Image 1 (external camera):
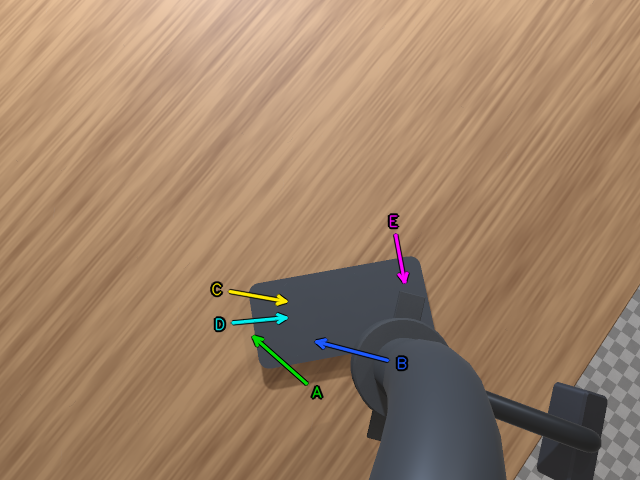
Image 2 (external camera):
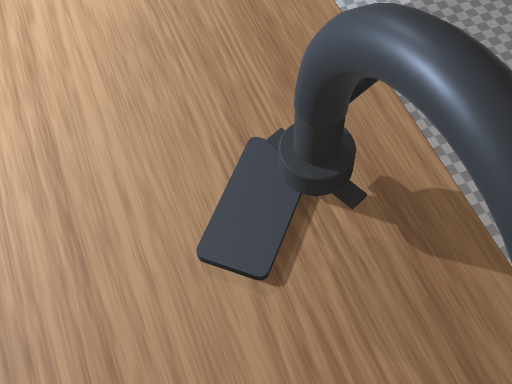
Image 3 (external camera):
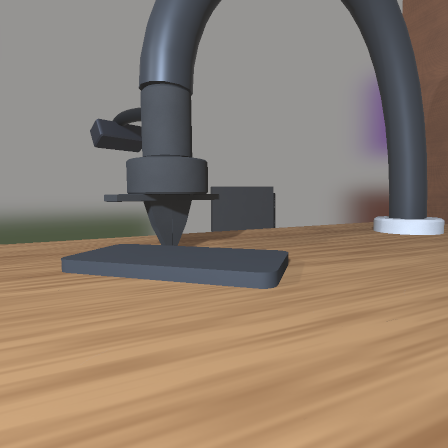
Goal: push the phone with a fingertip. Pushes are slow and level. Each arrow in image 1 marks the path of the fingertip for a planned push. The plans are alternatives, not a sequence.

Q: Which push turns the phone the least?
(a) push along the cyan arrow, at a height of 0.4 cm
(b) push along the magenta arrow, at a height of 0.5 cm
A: (a)

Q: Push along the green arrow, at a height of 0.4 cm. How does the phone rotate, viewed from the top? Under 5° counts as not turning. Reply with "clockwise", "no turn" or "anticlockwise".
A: clockwise

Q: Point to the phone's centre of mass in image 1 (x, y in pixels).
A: [340, 311]

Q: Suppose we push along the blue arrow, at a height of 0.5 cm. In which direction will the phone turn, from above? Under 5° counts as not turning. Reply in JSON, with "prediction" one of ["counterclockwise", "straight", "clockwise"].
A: {"prediction": "clockwise"}
